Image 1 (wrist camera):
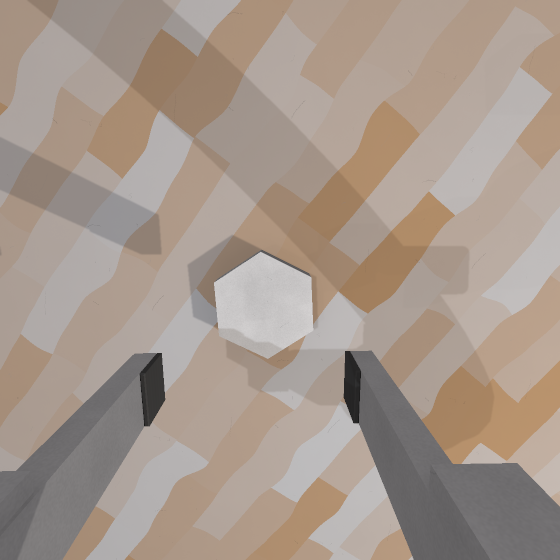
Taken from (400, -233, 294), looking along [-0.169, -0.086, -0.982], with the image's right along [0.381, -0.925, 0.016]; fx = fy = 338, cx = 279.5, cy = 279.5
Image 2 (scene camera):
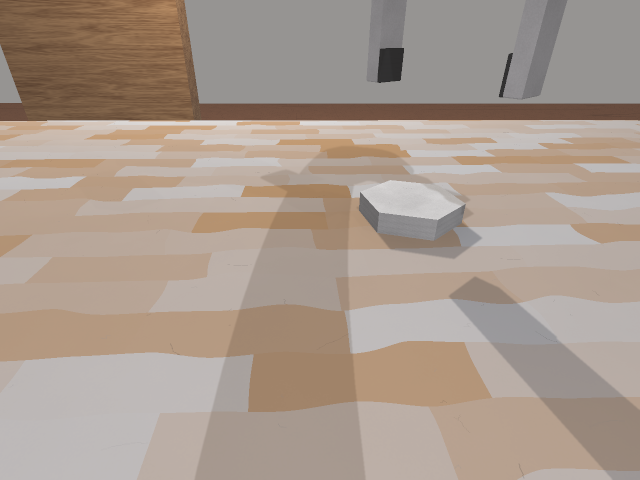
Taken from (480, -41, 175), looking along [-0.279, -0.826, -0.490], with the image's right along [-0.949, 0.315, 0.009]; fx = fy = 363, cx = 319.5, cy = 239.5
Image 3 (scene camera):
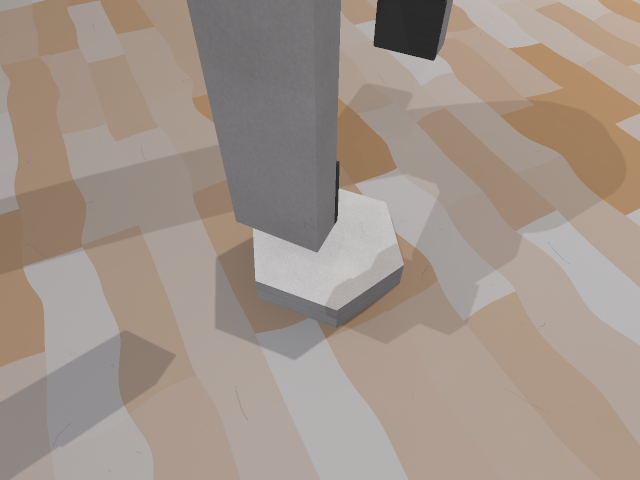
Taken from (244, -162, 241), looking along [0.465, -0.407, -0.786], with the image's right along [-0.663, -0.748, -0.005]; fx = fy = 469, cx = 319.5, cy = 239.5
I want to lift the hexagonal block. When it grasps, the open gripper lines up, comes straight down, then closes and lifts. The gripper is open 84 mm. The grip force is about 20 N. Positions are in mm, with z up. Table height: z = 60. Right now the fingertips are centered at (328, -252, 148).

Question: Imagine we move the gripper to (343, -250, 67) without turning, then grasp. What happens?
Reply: It's held firmly, and lifts cleanly.

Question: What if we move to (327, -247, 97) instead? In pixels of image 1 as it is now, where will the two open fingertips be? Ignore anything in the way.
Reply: (181, 335) and (318, 334)

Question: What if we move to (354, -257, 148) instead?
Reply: (192, 330) and (377, 328)
